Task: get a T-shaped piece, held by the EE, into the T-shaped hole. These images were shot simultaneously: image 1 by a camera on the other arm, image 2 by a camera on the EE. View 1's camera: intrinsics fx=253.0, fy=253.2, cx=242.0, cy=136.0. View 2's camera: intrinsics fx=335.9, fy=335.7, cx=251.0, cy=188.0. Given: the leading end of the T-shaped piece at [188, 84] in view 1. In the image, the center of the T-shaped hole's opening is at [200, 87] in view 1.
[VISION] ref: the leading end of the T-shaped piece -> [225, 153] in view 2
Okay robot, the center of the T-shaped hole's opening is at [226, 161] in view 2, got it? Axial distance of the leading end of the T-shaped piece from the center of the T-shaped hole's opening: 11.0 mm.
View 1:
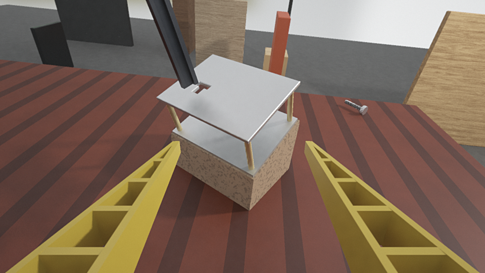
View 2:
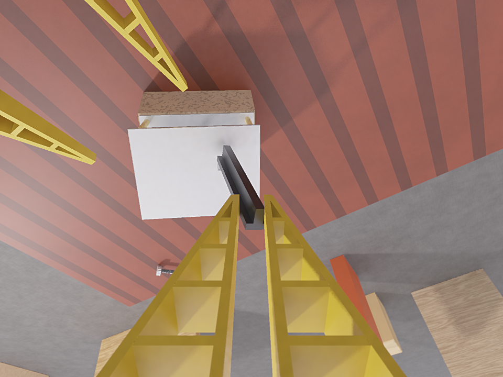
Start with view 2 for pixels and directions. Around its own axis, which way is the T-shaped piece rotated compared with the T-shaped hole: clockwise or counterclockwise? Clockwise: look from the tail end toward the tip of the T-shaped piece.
Clockwise
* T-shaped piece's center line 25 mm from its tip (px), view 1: [177, 55]
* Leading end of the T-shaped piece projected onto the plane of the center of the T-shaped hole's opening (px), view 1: [192, 95]
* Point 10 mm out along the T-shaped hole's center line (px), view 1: [197, 78]
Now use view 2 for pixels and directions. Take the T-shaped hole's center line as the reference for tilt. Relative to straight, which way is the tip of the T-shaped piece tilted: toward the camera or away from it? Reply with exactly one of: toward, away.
toward
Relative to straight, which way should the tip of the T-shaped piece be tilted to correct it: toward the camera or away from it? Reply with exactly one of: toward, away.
away
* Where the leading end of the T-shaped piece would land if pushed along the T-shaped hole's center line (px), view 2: [225, 148]
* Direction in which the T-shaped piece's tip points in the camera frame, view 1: [0.19, 0.73, 0.65]
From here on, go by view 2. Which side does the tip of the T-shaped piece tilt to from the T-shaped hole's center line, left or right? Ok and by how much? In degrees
8 degrees left
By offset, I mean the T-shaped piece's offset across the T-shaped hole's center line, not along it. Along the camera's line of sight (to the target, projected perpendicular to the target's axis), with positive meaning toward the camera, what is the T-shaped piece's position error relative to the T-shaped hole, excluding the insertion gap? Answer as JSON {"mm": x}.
{"mm": 11}
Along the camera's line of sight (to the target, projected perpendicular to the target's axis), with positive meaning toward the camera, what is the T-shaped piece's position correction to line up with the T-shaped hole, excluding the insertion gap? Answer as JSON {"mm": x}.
{"mm": -11}
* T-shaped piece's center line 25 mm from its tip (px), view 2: [232, 166]
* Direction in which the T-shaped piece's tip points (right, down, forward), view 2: [-0.24, -0.45, 0.86]
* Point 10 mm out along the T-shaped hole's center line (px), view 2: [227, 166]
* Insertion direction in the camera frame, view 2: [-0.11, -0.42, 0.90]
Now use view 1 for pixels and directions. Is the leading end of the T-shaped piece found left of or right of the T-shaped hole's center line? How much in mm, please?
8 mm left
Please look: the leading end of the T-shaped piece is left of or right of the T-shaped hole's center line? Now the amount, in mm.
8 mm left
